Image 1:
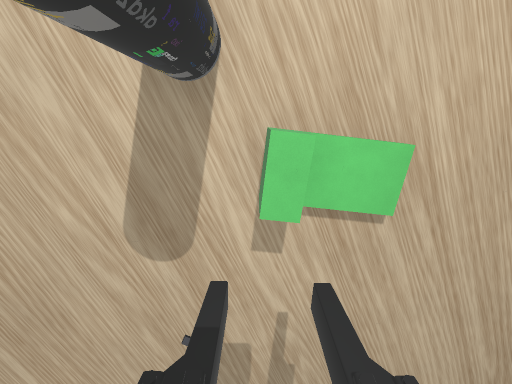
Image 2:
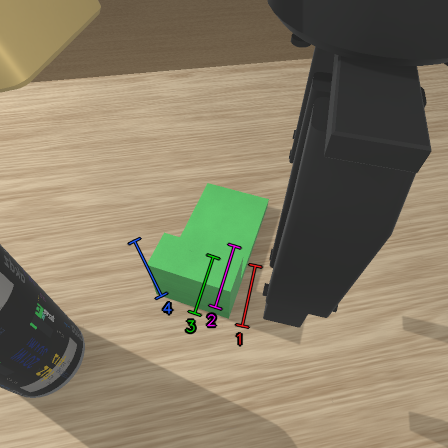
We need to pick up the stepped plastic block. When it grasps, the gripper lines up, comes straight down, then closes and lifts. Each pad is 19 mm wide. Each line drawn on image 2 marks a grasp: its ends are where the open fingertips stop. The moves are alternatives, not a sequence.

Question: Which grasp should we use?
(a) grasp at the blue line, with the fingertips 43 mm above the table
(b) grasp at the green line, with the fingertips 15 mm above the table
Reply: (b)
